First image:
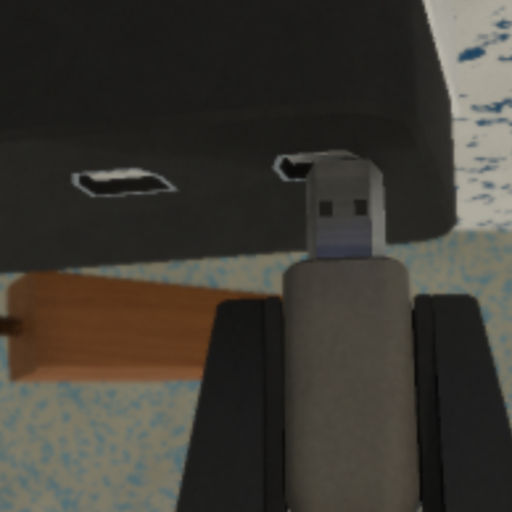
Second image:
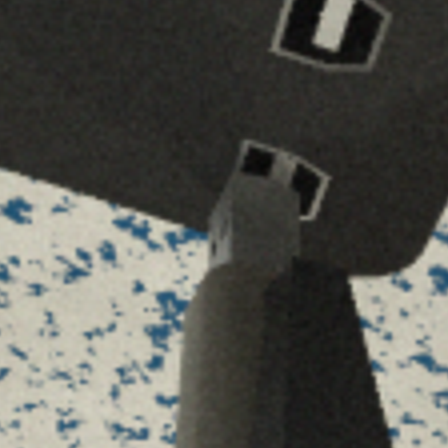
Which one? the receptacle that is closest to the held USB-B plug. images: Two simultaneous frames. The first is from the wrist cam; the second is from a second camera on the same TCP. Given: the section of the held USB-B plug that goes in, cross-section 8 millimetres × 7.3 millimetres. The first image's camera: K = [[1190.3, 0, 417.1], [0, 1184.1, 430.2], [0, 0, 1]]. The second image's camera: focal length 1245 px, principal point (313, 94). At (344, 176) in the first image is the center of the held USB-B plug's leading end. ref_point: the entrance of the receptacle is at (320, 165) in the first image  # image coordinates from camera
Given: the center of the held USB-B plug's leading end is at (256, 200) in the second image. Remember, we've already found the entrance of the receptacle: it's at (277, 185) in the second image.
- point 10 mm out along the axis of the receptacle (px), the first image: (324, 259)
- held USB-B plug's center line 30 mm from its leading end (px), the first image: (352, 447)
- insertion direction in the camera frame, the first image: [-0.05, -1.00, 0.07]
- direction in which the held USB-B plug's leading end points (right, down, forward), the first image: [-0.04, -0.95, 0.29]
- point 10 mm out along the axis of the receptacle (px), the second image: (254, 261)
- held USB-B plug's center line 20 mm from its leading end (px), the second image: (252, 376)
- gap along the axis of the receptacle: 0.9 mm
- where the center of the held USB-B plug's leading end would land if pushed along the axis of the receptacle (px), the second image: (258, 194)
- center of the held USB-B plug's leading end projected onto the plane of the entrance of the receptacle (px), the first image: (344, 168)
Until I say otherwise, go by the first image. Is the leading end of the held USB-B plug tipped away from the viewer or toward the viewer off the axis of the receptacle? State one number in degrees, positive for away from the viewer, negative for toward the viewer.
12.9
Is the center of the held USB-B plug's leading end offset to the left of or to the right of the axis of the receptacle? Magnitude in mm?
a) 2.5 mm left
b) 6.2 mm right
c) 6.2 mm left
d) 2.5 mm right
d
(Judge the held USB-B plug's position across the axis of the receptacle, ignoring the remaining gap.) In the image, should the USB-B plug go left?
Yes
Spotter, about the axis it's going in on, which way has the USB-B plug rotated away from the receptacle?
Clockwise
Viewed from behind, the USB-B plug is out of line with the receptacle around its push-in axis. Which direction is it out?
Clockwise
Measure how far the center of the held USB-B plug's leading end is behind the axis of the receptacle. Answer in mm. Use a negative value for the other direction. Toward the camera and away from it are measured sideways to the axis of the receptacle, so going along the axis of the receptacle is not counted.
1.1
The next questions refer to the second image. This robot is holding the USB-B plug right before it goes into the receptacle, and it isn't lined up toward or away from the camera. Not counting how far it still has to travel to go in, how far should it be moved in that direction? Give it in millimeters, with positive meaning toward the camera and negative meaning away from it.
+2.2 mm
